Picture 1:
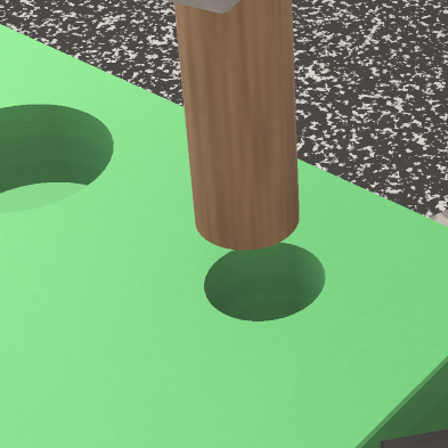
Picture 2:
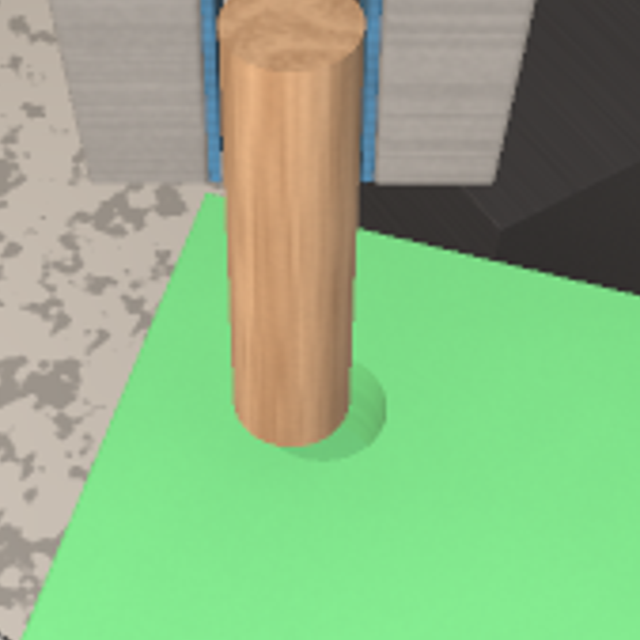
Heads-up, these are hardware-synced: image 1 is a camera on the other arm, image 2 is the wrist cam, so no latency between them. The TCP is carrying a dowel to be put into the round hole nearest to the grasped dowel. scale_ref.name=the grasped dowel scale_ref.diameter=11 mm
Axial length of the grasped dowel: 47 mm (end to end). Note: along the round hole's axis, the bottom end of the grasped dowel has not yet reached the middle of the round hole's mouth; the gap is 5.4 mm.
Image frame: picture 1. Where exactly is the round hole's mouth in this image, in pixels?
[265, 280]
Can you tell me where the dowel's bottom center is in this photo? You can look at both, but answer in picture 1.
[247, 218]
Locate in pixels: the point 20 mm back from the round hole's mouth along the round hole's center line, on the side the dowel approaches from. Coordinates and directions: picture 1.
[246, 128]
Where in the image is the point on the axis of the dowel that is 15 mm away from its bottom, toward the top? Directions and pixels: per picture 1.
[239, 100]
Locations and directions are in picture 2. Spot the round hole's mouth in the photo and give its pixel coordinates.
[321, 405]
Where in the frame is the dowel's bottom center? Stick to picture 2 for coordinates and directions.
[291, 399]
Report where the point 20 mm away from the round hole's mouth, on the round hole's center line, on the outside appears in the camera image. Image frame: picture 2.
[332, 279]
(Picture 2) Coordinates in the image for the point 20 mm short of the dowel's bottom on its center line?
[291, 261]
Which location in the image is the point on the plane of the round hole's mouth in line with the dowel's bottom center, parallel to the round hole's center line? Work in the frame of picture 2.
[289, 431]
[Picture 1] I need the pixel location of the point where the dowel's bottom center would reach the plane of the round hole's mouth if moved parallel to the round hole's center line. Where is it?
[252, 256]
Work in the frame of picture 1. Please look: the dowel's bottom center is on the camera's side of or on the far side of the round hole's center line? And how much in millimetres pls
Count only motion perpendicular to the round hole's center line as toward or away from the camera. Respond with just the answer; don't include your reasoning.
4 mm to the far side
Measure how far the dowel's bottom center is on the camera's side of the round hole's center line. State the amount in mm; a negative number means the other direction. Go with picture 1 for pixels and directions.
-4
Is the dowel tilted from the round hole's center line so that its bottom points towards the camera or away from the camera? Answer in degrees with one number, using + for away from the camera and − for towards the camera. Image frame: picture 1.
-1
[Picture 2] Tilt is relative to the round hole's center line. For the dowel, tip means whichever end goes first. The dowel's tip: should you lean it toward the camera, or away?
away
